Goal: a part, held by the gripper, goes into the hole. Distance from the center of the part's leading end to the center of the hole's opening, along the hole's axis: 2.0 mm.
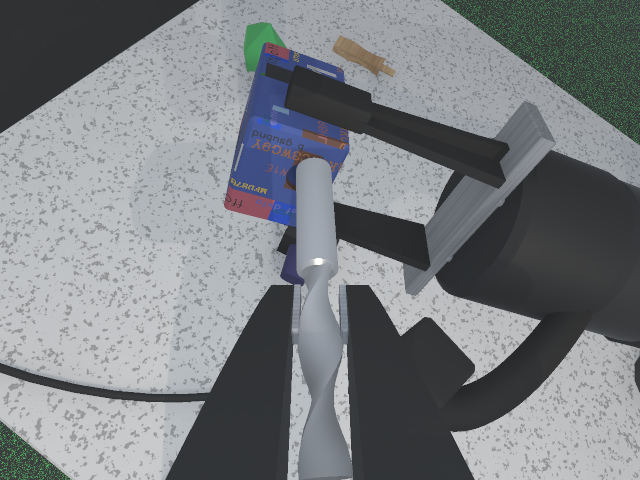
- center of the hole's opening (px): (304, 178)
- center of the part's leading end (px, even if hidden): (313, 168)
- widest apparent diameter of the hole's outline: 38 px
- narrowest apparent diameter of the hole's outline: 29 px
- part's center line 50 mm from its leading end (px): (318, 302)
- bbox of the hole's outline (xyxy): [285, 163, 323, 192]
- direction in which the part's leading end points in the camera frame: [-0.04, -0.80, 0.60]
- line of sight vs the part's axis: 44°
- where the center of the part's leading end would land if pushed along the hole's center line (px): (313, 164)

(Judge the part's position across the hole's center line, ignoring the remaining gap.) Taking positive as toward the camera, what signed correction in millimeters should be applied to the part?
-6 mm

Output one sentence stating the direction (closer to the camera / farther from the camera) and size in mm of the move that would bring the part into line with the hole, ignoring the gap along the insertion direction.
Move it 6 mm farther from the camera.

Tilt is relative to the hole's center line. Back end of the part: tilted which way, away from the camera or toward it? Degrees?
Away from the camera, 5°

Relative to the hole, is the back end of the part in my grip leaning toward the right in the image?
Yes

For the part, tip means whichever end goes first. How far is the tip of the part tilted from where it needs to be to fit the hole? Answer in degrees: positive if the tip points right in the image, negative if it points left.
-2°
